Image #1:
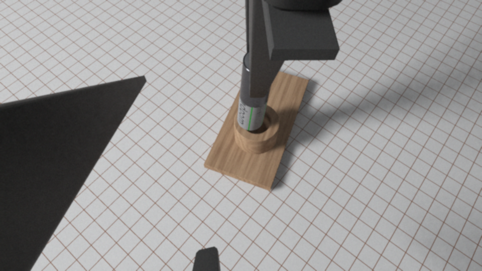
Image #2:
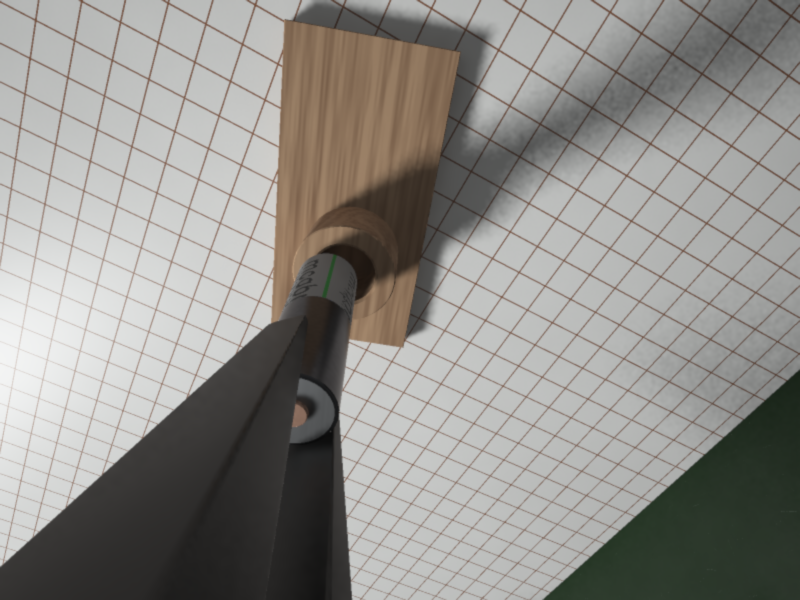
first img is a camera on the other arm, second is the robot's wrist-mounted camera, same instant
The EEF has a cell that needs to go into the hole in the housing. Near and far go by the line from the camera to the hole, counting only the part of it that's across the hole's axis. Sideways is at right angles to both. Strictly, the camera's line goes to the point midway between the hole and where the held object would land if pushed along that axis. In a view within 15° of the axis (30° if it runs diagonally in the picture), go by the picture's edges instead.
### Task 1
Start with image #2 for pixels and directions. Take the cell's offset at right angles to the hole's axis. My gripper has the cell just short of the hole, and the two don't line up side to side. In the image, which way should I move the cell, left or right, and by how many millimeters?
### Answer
Right, 4.8 mm

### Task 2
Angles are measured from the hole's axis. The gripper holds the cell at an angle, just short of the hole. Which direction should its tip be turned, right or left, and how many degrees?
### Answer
Right, 3 degrees

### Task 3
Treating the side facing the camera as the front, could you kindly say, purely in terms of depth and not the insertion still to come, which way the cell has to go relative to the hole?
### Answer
Toward the front

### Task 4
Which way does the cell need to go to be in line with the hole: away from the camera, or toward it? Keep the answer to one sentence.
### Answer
It needs to go toward the camera.

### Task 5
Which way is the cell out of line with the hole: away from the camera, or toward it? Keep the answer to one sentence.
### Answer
It is out of line away from the camera.
